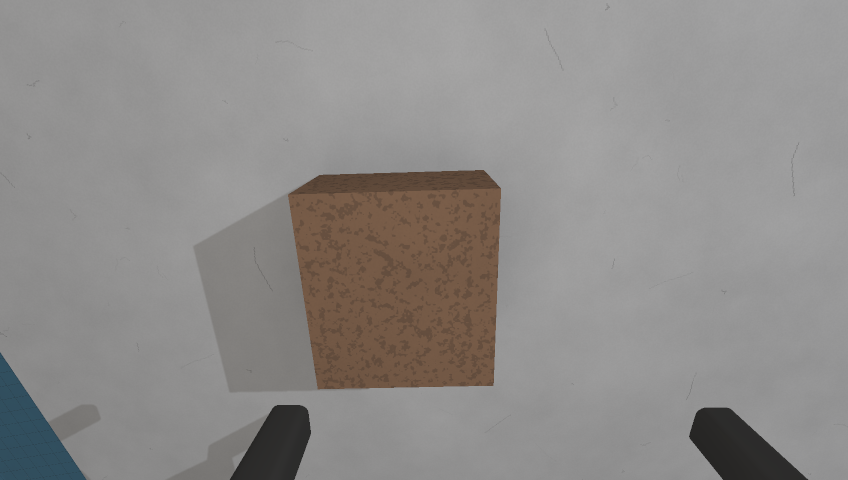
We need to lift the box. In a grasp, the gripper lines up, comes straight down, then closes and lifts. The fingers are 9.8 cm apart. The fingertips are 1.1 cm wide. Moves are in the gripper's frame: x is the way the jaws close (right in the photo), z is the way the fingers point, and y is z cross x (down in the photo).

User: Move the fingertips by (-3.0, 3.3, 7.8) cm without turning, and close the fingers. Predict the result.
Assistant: It's held firmly, and lifts cleanly.

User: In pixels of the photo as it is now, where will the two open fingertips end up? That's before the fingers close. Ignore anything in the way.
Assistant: (301, 348) and (505, 349)

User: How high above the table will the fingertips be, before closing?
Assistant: 2.2 cm
